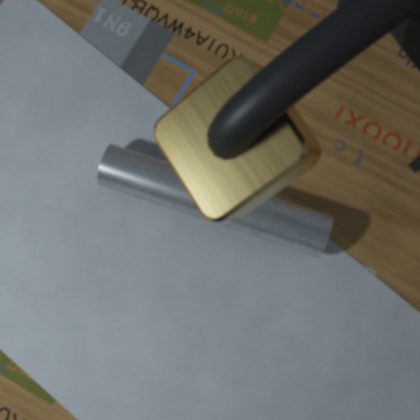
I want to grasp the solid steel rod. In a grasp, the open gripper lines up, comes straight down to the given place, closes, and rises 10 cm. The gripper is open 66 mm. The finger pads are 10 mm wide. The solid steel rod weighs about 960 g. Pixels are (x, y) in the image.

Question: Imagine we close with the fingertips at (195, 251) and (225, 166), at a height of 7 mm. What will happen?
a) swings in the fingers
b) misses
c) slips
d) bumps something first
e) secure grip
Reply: e
